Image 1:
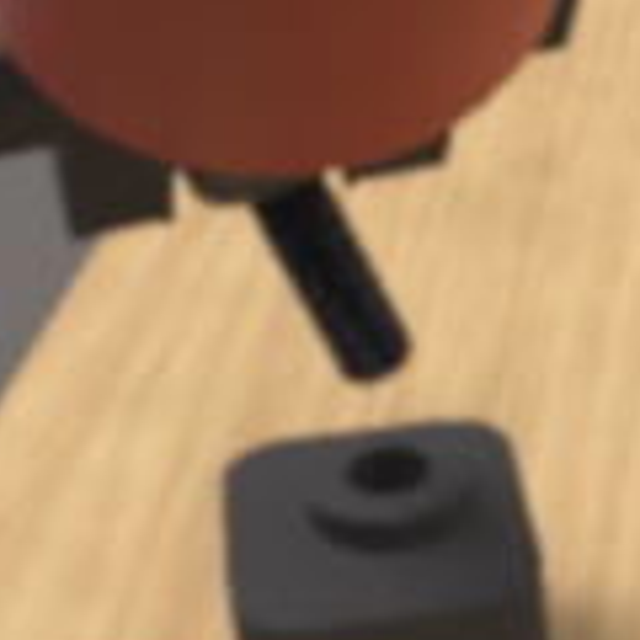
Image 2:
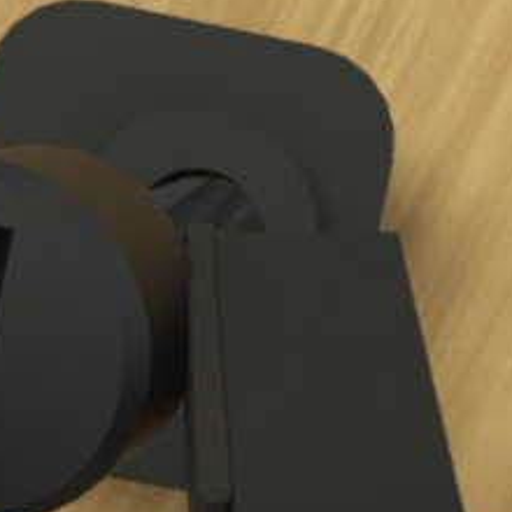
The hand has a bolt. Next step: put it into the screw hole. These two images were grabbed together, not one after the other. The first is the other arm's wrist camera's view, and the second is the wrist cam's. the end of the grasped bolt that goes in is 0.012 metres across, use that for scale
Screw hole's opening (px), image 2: (195, 231)
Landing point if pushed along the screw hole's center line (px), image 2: (200, 229)
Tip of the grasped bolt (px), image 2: (208, 239)
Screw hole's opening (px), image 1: (388, 470)
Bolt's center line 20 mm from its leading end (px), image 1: (321, 257)
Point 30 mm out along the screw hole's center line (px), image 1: (366, 291)
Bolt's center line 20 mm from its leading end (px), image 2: (136, 270)
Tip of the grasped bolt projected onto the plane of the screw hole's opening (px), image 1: (391, 468)
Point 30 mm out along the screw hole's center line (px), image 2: (208, 247)

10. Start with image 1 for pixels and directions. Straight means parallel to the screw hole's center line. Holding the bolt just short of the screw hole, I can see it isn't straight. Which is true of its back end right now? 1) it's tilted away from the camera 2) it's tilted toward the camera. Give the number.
2

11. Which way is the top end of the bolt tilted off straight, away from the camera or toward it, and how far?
Toward the camera, 9 degrees

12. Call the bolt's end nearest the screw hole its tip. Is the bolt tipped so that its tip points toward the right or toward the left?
Its tip points toward the right.
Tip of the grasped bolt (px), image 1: (378, 359)
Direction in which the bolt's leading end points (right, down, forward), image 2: [0.30, -0.11, 0.95]
